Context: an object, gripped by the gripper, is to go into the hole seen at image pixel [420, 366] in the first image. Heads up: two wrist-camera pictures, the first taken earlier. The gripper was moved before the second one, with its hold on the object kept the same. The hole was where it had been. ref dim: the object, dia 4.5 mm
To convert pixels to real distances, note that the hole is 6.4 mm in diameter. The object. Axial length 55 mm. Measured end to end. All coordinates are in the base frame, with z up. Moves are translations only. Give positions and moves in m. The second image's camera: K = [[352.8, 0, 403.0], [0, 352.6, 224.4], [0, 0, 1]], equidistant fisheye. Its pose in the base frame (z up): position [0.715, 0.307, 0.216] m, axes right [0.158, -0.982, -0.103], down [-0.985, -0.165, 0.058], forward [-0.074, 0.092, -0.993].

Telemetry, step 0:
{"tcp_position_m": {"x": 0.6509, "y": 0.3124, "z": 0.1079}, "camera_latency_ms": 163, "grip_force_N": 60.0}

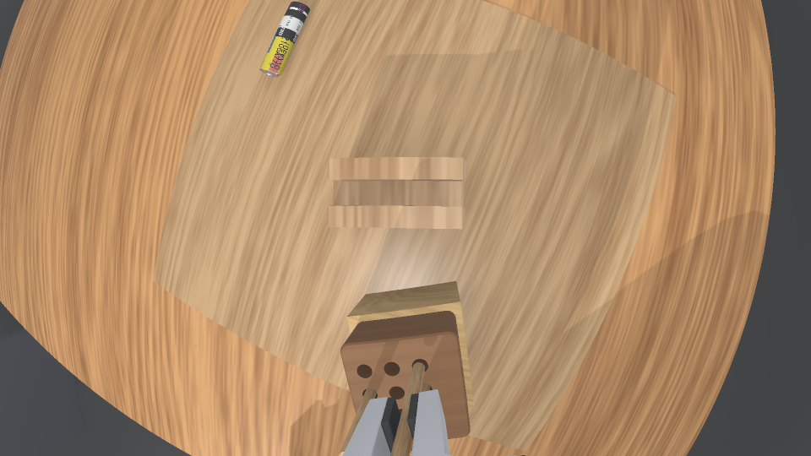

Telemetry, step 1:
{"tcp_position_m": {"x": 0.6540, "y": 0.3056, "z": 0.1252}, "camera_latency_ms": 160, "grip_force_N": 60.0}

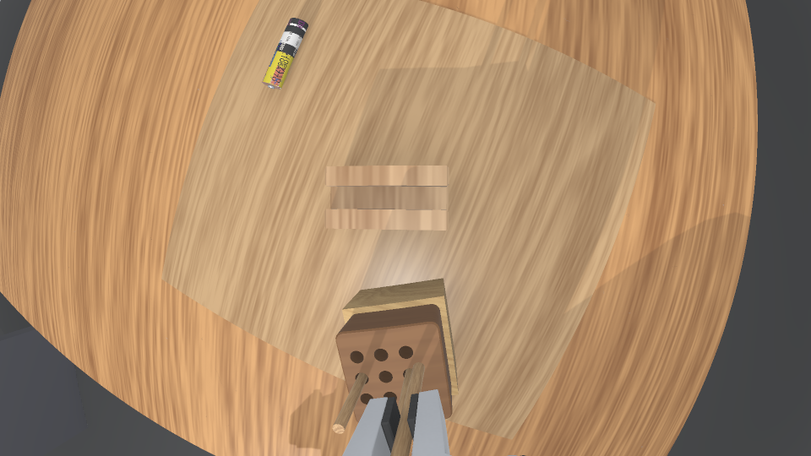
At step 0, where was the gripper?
{"x": 0.6509, "y": 0.3124, "z": 0.1079}
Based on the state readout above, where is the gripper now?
{"x": 0.6540, "y": 0.3056, "z": 0.1252}
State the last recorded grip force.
60.0 N
